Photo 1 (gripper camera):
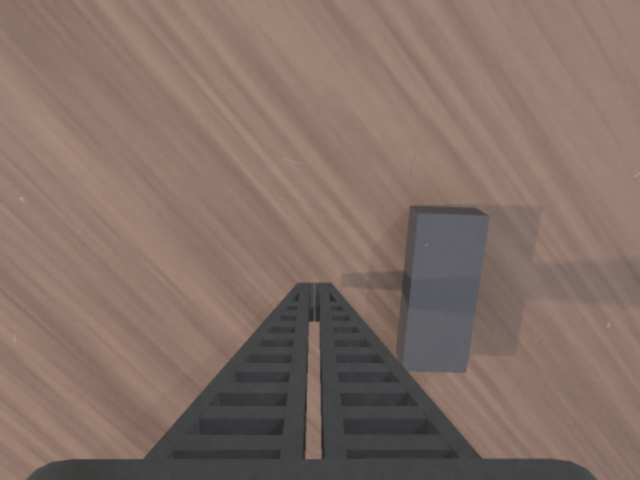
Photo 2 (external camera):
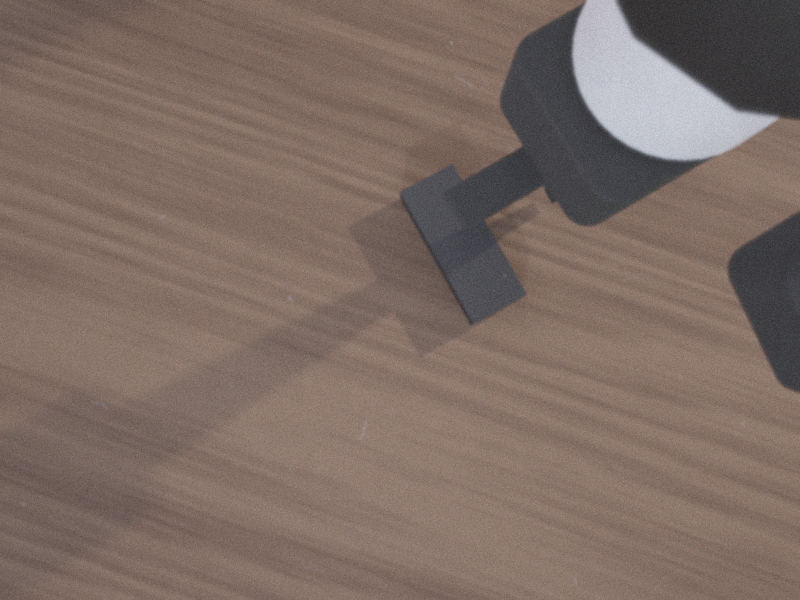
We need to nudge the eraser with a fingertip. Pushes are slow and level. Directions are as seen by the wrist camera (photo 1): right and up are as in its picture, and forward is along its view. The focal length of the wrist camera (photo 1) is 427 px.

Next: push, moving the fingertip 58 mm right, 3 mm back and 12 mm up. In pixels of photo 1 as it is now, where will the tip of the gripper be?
(477, 255)

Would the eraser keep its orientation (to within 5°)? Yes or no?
No

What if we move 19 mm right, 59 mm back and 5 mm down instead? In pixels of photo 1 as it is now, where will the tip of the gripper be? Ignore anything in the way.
(398, 342)

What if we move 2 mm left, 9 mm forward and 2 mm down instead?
(310, 292)

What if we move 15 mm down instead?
(314, 332)

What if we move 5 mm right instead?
(328, 289)
